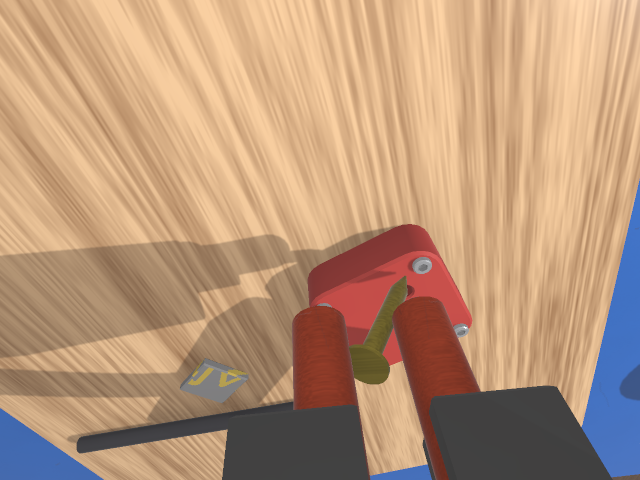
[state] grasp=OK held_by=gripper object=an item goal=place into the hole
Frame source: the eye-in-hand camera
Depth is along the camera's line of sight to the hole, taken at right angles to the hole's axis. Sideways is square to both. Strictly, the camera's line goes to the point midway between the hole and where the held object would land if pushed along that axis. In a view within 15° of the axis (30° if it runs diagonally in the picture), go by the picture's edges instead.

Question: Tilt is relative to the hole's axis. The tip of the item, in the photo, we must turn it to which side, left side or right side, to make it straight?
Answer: left

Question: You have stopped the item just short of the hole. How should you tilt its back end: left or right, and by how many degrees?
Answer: Right, 24.8°

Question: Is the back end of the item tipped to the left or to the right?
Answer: left

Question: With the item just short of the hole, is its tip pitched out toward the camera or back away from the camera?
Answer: Back away from the camera

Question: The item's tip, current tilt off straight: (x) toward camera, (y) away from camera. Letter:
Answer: y

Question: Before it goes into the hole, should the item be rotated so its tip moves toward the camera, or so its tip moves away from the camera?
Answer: It should be rotated so its tip moves toward the camera.

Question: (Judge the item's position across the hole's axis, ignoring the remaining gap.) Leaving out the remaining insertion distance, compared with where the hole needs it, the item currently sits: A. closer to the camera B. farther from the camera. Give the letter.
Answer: A
